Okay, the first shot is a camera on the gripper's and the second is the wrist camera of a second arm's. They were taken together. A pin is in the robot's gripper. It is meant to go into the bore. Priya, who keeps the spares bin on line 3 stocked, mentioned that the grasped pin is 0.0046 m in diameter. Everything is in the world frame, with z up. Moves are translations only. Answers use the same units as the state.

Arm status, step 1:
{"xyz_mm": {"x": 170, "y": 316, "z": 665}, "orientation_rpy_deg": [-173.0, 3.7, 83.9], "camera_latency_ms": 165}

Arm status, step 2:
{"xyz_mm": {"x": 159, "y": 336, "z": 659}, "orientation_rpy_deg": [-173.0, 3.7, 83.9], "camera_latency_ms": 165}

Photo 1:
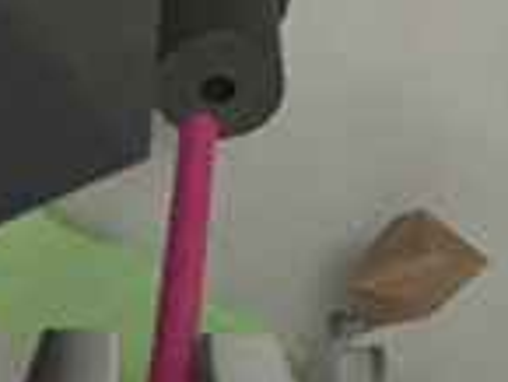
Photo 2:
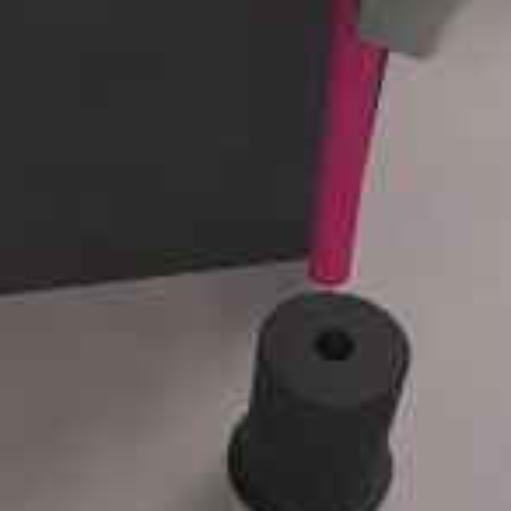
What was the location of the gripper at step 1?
{"x": 170, "y": 316, "z": 665}

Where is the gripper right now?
{"x": 159, "y": 336, "z": 659}

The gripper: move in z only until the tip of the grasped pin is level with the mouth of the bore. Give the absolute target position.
{"x": 159, "y": 336, "z": 650}
